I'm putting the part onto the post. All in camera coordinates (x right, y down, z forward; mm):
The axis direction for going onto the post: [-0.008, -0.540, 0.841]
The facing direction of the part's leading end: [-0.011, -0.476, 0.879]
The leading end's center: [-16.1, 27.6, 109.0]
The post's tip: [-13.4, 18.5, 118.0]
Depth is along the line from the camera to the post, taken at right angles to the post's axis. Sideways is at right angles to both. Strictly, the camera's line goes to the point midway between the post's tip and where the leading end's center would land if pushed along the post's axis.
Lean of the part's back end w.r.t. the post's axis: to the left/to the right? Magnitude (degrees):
left, 1°
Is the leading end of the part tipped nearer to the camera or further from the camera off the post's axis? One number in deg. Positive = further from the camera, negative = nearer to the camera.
+4
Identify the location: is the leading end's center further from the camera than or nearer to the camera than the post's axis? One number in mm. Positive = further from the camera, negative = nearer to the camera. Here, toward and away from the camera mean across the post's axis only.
+3
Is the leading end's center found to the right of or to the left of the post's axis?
left
